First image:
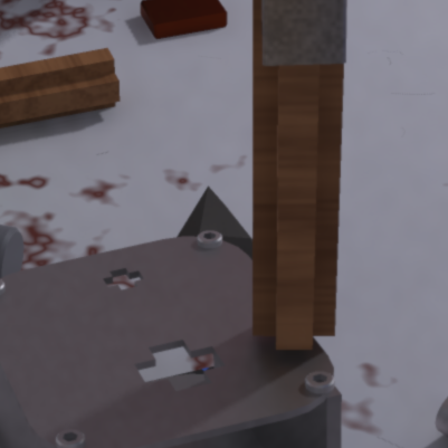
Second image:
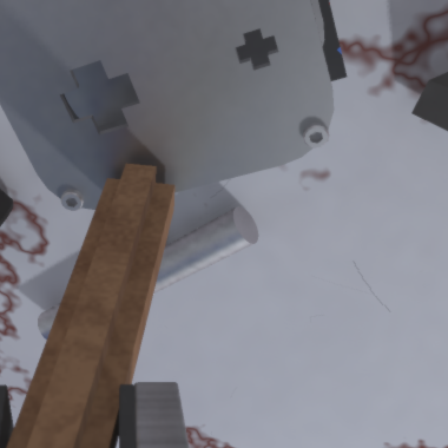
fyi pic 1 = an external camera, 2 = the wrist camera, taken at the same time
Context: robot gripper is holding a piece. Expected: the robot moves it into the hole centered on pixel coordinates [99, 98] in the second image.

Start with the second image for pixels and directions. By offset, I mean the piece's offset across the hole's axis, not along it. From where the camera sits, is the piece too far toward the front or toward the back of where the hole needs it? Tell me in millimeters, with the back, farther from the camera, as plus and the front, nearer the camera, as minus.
+19.0 mm
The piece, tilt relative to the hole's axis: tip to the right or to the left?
Right
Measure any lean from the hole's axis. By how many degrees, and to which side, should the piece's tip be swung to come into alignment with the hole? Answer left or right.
2 degrees, left
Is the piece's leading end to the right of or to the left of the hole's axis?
Right
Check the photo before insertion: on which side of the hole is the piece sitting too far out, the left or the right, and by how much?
The right, 14.7 mm
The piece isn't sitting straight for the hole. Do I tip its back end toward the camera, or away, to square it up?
Toward
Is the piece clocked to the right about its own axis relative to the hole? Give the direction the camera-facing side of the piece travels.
Yes
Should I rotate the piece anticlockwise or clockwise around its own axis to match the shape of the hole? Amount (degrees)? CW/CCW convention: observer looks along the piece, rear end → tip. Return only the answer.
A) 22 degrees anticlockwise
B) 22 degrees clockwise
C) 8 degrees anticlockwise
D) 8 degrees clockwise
A
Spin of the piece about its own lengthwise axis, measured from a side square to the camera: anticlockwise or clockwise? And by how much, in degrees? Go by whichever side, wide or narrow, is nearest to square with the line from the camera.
Anticlockwise, 14 degrees
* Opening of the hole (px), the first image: (179, 364)
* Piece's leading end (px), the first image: (293, 325)
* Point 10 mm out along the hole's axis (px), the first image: (177, 322)
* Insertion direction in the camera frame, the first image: [0.12, 0.85, 0.51]
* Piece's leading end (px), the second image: (140, 193)
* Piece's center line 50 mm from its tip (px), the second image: (93, 347)
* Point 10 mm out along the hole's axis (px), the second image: (91, 121)
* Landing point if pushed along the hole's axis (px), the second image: (142, 187)
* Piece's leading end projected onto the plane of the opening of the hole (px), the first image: (293, 336)
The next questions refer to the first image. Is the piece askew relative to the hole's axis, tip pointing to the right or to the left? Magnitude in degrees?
Left, 1 degree
